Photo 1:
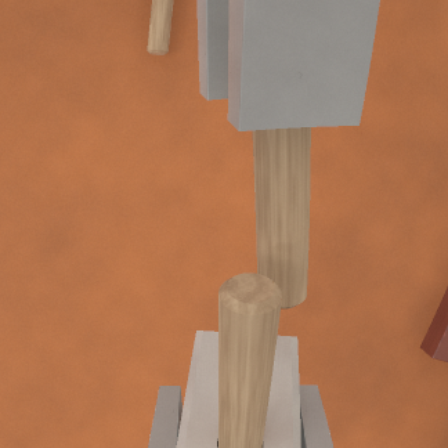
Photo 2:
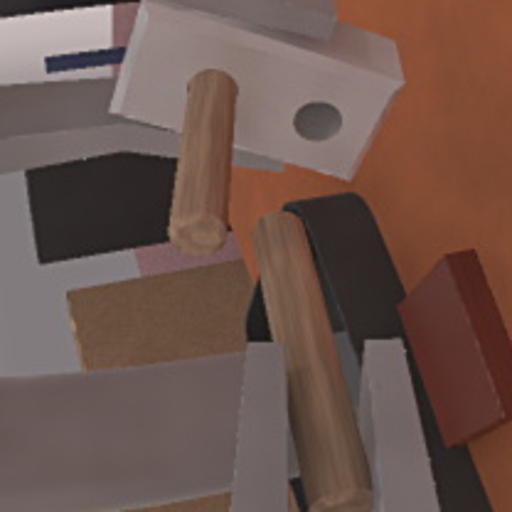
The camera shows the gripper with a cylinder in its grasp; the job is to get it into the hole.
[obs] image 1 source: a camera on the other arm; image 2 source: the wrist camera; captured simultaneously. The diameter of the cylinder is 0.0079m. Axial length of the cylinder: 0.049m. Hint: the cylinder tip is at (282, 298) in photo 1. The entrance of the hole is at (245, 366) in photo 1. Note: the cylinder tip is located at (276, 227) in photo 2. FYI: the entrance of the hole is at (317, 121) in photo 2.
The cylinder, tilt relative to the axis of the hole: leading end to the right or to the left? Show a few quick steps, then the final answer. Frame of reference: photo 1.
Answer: Leading end at (282, 298)
20 mm back along its center line: (282, 179)
If it were straight, that would be at (294, 186)
The difference has a component of 12.2 px to the left
At about 7.27 px/mm, that's 12.2 / 7.27 = 1.7 mm
Its rear end leans asin(1.7 / 20) = 5° that way, so its leading end points to the right
=> Right

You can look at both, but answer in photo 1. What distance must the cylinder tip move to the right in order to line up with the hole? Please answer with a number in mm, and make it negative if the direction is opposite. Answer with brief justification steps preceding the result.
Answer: Leading end at (282, 298), hole at (245, 366)
Gap along the axis ≈ 23.1 mm
Pushed straight in, it lands at (270, 389)
Its miss has a component of 27.1 px to the right
Scale that way ≈ 5.0 px/mm
Offset = 27.1 / 5.0 = 5.4 mm
=> -5.4

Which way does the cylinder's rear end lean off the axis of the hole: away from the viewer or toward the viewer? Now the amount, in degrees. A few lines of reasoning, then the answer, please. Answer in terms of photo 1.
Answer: Leading end at (282, 298)
20 mm back along its center line: (282, 179)
If it were straight, that would be at (294, 186)
The difference has a component of 7.7 px away from the viewer
At about 3.12 px/mm, that's 7.7 / 3.12 = 2.5 mm
Its rear end leans asin(2.5 / 20) = 7° that way, so its leading end points toward the viewer
=> 7° away

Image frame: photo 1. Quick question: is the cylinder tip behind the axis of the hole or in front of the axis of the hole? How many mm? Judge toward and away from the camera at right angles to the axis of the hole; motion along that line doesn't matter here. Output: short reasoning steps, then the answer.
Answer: Photo 1: leading end at (282, 298), hole at (245, 366)
Photo 2: leading end at (276, 227), hole at (317, 121)
Let g be the gap along the axis, d the offset away from photo 1's camera, and s the offset to the right in photo 1
s ≈ 5.4 mm
In photo 1 it looks 11.1 mm out along the axis: 0.66 g + 0.75 d - 0.03 s = 11.1
In photo 2 it looks -7.3 mm across the axis (right is positive): 0.88 d - 0.47 s = -7.3
Solving: g = 23.2 mm, d = -5.4 mm
=> 5.4 mm in front
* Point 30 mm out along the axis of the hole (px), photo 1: (253, 241)
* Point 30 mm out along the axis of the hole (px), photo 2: (326, 244)
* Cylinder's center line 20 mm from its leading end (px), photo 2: (299, 324)
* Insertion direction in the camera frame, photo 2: [-0.04, -0.70, 0.71]
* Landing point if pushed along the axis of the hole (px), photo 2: (276, 135)

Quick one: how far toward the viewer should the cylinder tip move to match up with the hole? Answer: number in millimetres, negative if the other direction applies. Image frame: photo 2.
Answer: +2.6

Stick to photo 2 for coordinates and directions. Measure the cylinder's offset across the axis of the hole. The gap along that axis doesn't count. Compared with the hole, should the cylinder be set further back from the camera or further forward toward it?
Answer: Further forward

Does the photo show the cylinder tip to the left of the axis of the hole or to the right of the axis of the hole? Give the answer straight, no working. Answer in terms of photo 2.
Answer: Left
